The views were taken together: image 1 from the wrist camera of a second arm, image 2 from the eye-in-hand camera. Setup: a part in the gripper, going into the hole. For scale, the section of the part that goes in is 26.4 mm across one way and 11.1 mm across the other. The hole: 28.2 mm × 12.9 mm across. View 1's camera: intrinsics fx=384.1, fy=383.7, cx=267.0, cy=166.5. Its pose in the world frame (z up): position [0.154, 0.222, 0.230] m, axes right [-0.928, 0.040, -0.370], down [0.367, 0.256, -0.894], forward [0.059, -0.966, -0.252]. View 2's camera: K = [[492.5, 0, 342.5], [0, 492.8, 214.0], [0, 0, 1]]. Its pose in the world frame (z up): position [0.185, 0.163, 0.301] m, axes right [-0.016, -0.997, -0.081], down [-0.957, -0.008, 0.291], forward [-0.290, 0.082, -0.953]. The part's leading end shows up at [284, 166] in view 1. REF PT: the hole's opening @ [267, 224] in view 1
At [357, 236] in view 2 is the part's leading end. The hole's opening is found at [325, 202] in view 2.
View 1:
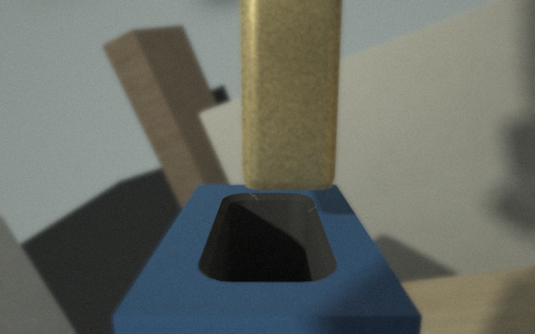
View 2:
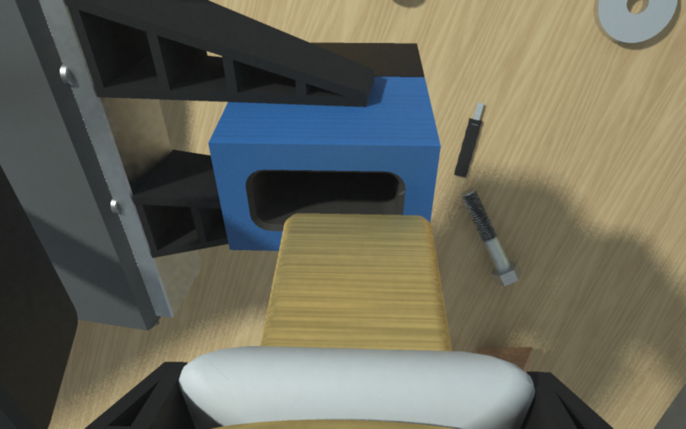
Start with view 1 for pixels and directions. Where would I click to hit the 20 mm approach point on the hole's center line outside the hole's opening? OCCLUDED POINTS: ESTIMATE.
[267, 73]
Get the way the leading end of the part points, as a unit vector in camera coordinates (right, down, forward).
[0.00, 0.97, 0.22]
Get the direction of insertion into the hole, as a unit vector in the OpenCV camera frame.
[0.00, 0.97, 0.22]
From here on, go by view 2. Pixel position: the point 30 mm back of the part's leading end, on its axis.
[355, 380]
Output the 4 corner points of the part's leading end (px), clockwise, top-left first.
[288, 213], [428, 215], [422, 258], [292, 255]
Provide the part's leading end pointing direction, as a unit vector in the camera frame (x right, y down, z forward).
[0.03, -0.63, 0.78]
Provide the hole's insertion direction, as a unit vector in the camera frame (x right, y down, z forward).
[0.03, -0.63, 0.78]
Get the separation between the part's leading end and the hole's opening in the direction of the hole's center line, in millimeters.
6.7 mm
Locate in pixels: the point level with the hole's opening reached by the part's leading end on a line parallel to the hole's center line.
[358, 213]
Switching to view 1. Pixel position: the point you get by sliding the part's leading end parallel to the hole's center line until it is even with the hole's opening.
[284, 209]
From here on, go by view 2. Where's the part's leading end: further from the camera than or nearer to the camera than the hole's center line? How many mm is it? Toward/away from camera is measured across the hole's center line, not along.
Further, 2.2 mm
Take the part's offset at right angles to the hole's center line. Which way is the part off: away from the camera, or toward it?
away
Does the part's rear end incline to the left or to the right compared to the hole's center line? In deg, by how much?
0°
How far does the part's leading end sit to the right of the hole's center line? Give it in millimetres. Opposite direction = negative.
+6.4
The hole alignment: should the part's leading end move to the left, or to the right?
Left
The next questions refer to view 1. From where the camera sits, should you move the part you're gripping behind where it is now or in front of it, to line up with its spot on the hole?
In front
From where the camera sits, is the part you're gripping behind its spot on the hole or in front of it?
Behind
